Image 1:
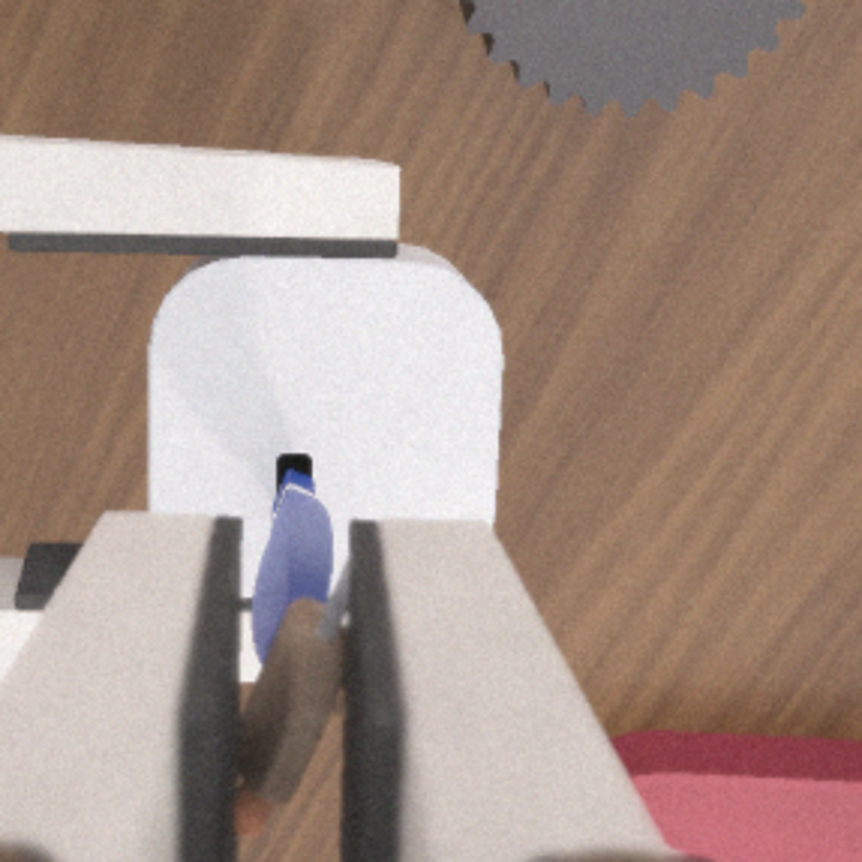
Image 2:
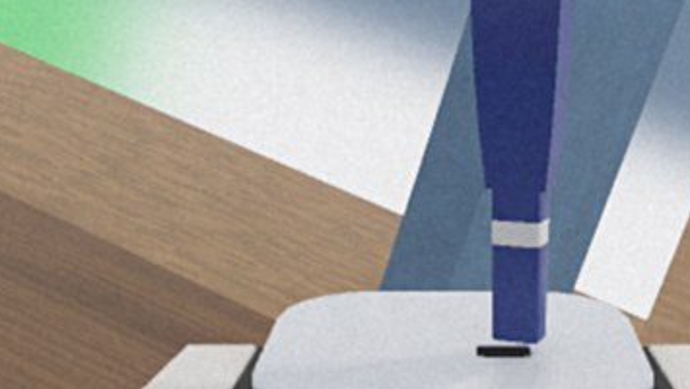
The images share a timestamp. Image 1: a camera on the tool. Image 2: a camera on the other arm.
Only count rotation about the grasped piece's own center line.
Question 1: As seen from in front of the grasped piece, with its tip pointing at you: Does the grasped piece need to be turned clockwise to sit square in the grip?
yes
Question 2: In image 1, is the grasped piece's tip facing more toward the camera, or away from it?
away
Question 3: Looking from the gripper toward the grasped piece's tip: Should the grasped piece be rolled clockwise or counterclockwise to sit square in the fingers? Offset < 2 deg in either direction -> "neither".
counterclockwise
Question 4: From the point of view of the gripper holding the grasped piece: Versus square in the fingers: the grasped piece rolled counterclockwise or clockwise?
clockwise
